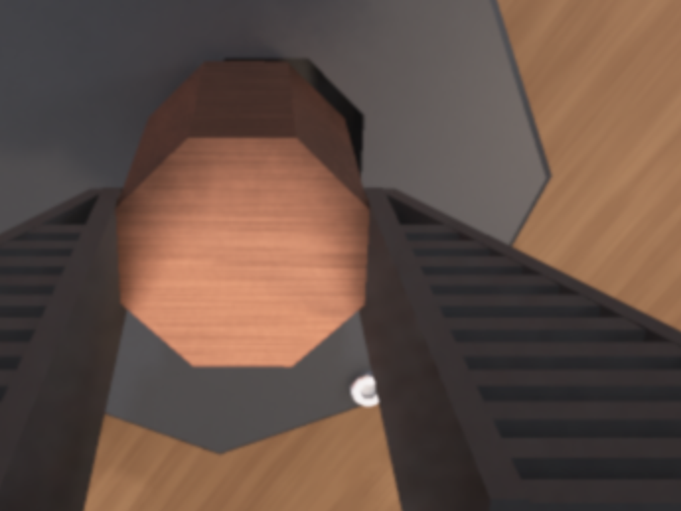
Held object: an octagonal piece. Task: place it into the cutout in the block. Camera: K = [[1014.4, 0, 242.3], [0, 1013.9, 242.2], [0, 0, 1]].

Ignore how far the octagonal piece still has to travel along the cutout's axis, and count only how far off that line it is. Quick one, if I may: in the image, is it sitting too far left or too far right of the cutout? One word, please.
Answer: left
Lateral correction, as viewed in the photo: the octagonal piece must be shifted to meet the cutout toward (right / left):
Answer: Right
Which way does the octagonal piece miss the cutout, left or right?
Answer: left
